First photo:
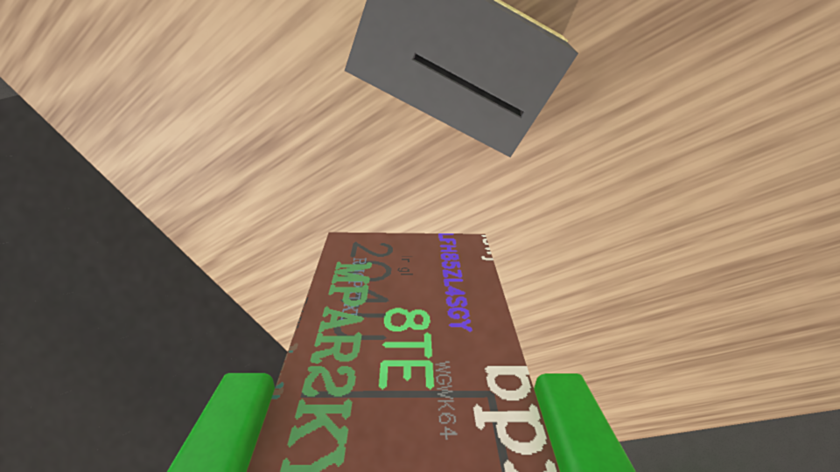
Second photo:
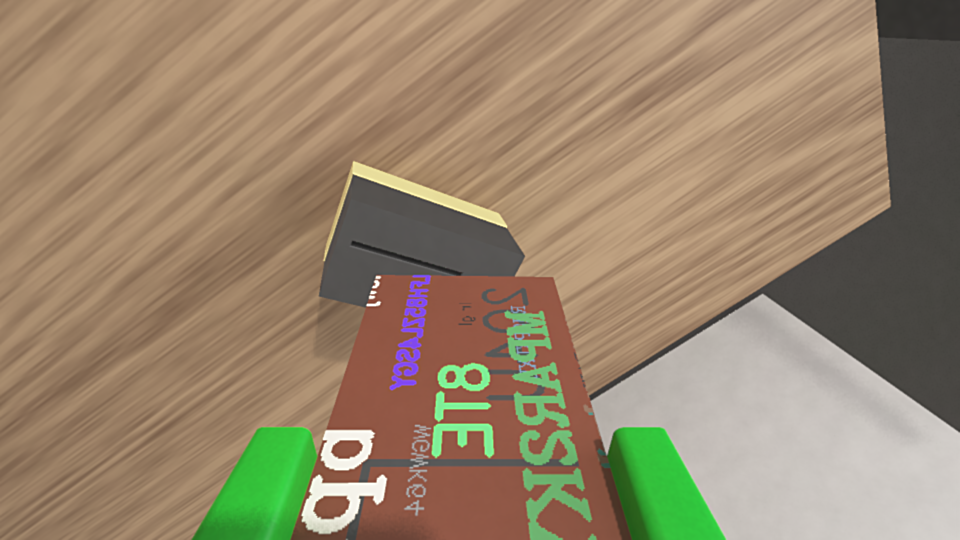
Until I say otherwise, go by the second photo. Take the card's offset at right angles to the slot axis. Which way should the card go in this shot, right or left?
It should go left.

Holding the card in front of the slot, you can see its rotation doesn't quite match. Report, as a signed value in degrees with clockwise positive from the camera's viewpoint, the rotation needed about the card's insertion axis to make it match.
+23 degrees

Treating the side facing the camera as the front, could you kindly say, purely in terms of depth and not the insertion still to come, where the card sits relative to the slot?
In front of it

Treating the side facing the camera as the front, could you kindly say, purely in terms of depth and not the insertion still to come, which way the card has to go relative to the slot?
Toward the back

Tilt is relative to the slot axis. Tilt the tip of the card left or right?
Left

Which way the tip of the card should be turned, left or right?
It should be turned to the left.
